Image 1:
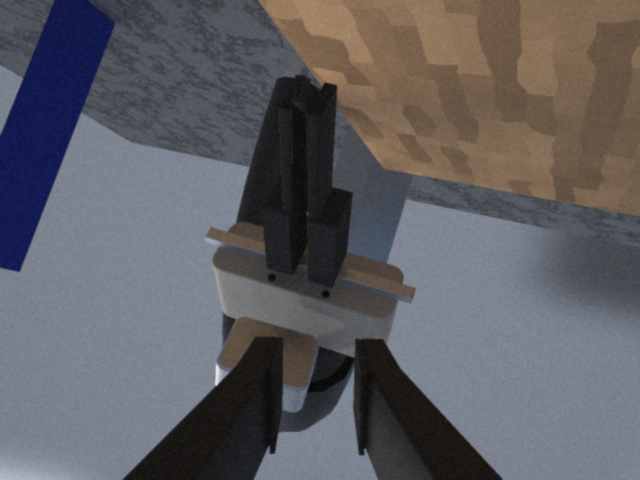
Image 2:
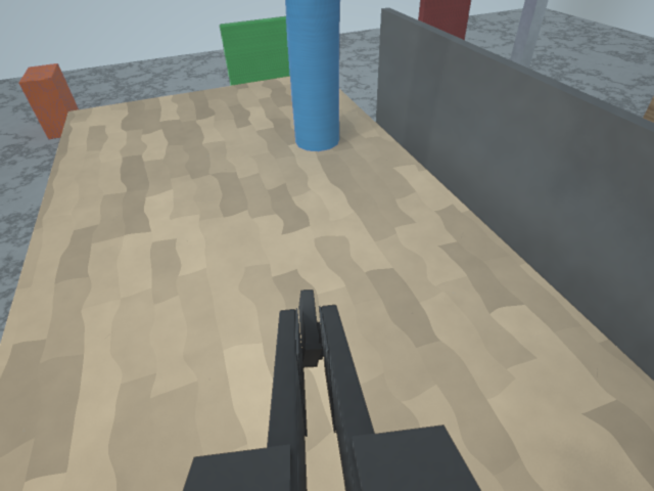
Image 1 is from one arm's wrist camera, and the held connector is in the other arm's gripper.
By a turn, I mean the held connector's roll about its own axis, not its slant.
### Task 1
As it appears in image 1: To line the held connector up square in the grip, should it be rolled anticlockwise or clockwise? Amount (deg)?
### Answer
clockwise, 8°
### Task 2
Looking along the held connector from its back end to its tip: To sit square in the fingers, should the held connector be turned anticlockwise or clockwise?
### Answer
anticlockwise
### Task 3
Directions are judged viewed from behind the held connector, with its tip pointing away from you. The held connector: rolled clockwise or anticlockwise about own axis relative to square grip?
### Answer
clockwise
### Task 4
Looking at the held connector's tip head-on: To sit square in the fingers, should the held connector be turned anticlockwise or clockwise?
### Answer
clockwise
